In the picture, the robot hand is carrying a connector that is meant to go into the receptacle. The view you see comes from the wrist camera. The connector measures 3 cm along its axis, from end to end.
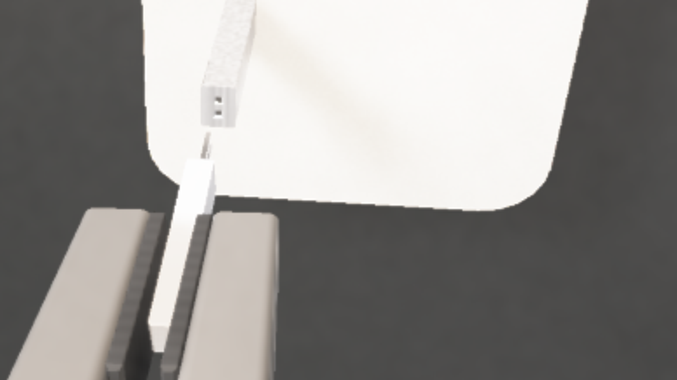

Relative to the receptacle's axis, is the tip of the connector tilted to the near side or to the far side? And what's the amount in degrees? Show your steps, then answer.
If it were straight, the connector would be seen about 42° from end-on
It's seen about 50° from end-on
Its rear end leans 50 - 42 = 8° to the far side, so its tip points to the near side
Answer: near side, 8 degrees

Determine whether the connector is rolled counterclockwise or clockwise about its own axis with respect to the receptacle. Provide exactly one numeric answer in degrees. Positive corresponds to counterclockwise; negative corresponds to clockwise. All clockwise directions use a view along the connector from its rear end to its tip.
2

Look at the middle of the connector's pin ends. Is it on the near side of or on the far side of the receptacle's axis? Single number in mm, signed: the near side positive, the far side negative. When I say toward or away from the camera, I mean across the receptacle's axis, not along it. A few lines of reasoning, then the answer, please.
Tip at [209, 139], receptacle at [218, 107]
Gap along the axis ≈ 7.6 mm
Pushed straight in, it lands at [218, 104]
Its miss has a component of 2.5 px to the near side
Scale that way ≈ 5.37 px/mm
Offset = 2.5 / 5.37 = 0.5 mm
Answer: 0.5

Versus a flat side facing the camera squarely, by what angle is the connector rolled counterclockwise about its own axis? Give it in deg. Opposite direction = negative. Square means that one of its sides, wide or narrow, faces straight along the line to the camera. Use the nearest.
11
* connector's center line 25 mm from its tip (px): [173, 302]
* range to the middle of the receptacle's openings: 14.9 cm
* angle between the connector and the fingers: 8 degrees
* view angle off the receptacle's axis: 40 degrees
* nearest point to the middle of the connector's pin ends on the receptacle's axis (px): [209, 142]
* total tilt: 8 degrees
